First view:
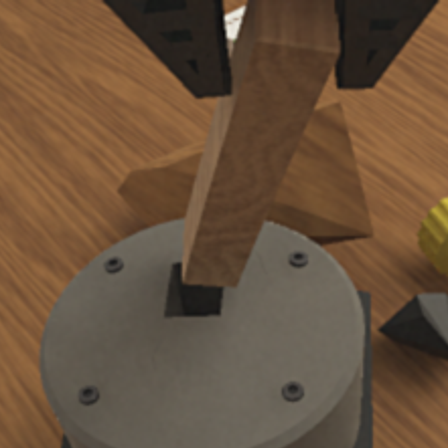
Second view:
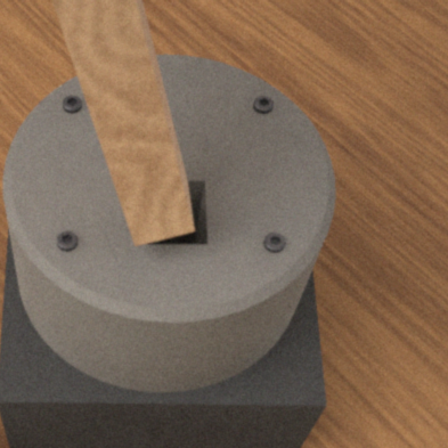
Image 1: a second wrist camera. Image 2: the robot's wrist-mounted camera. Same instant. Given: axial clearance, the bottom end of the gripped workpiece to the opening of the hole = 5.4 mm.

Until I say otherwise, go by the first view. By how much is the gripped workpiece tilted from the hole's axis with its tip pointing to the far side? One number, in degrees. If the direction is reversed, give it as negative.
17

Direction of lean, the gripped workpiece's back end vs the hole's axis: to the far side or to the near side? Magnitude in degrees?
near side, 17°

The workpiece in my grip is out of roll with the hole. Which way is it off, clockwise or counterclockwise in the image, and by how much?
Counterclockwise, by 4°.

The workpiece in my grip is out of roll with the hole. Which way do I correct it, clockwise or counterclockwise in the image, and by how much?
Clockwise, by 4°.

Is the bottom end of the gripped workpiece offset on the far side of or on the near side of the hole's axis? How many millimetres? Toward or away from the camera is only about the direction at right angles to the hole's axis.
far side, 4.1 mm

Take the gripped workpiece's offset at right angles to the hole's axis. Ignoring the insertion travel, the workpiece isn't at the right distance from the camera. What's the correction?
Bring it closer to the camera.
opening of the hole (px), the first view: (195, 288)
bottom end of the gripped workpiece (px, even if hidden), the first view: (209, 255)
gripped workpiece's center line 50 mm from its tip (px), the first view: (257, 117)
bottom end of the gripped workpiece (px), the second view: (162, 215)
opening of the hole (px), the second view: (176, 211)
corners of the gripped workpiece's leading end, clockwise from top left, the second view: (134, 199), (185, 185), (192, 232), (138, 245)
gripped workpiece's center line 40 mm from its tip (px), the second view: (106, 21)
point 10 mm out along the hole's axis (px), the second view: (180, 179)
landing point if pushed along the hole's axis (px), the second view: (160, 231)
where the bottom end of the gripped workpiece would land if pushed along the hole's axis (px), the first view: (212, 271)

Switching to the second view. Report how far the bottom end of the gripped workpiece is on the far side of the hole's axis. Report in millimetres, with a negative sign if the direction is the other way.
-5.3

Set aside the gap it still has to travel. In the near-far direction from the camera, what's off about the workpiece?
It's too near the camera.
